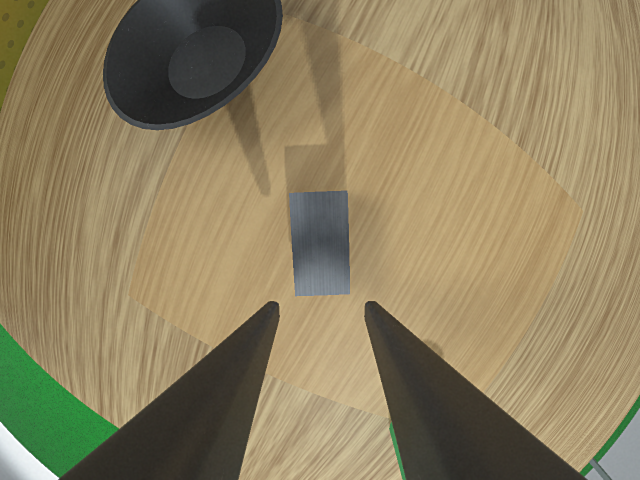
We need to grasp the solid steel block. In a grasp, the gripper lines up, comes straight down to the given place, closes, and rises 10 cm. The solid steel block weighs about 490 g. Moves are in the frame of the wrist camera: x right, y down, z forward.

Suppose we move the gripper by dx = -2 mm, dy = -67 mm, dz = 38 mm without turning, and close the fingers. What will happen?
It's held firmly, and lifts cleanly.
